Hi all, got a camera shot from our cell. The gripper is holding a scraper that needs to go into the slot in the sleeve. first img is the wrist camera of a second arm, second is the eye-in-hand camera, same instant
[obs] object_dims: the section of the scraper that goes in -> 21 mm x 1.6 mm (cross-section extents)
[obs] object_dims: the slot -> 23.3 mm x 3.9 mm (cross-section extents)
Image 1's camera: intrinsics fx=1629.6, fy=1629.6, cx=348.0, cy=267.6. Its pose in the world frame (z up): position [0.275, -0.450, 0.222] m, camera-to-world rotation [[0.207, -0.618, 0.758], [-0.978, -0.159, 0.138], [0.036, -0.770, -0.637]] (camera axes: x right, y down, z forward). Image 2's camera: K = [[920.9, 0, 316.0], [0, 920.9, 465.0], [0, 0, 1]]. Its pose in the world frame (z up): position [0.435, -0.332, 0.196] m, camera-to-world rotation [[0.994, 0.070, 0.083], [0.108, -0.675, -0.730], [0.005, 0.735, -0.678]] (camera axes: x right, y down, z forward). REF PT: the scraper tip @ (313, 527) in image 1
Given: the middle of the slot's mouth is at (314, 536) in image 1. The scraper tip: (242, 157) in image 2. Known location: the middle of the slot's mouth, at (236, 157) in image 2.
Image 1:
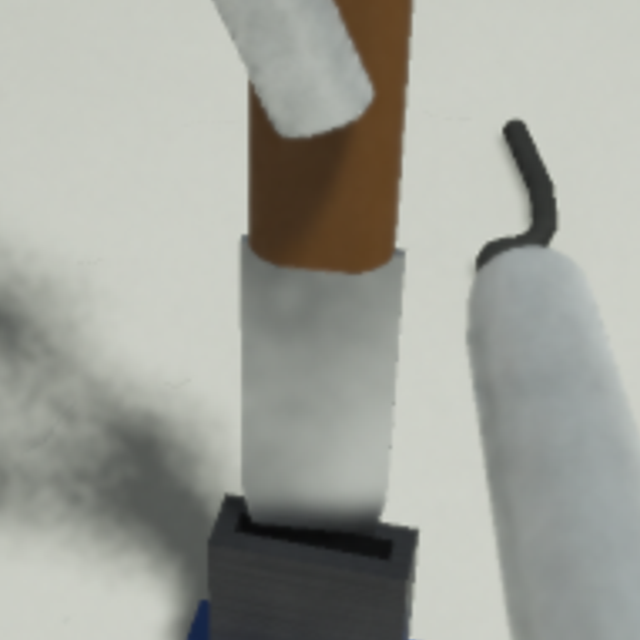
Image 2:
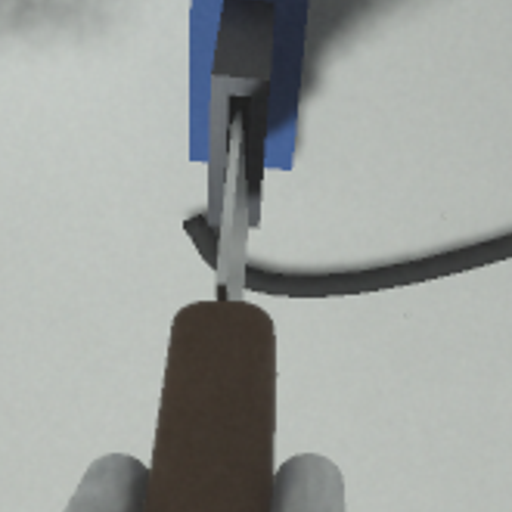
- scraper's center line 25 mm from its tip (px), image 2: (235, 234)
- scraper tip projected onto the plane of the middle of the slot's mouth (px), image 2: (242, 155)
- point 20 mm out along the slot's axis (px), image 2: (230, 216)
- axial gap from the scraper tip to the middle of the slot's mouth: 0.8 mm
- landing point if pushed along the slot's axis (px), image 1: (313, 530)
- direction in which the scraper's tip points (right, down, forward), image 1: [-0.04, 0.77, 0.63]
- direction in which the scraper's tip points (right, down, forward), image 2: [-0.01, -0.73, 0.68]
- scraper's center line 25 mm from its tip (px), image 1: (317, 404)
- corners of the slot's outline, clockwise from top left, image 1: (240, 512), (394, 540), (389, 560), (233, 531)
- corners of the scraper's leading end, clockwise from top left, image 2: (237, 110), (241, 110), (247, 201), (243, 201)
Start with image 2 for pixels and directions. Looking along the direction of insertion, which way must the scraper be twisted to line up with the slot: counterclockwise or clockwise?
clockwise
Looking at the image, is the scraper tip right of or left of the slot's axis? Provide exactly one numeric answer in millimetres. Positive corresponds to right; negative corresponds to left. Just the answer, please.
1.0
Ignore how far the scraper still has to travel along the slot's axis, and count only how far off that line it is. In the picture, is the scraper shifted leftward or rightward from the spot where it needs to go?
It's shifted rightward.
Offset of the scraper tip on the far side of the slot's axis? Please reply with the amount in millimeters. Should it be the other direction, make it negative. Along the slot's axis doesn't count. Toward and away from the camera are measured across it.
-0.4
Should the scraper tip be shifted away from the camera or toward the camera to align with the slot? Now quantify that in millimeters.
0.4 mm away
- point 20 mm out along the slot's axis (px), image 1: (317, 440)
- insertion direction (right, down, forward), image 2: [-0.01, -0.73, 0.68]
